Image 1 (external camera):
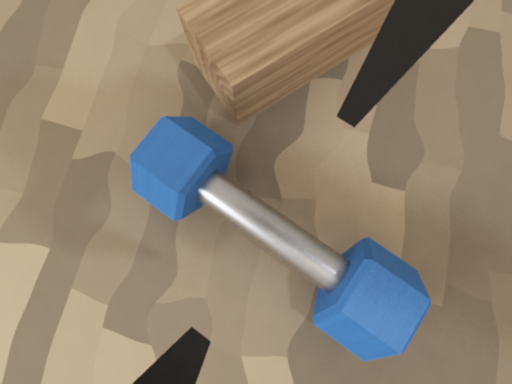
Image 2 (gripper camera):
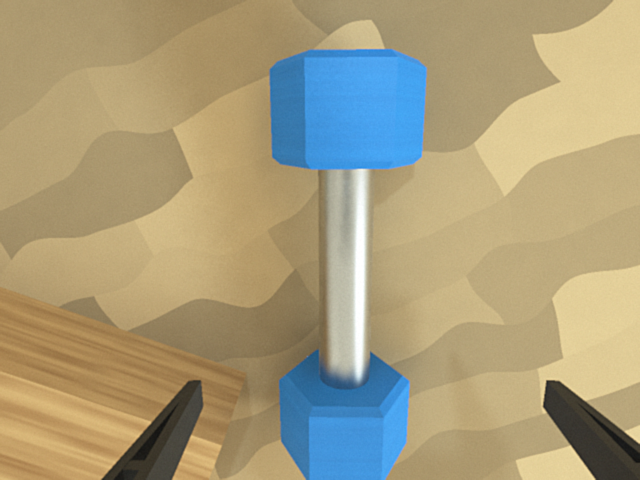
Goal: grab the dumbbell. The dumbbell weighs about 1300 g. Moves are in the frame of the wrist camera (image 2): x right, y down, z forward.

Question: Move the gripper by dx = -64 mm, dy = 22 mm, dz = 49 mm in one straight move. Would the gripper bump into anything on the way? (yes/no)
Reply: no
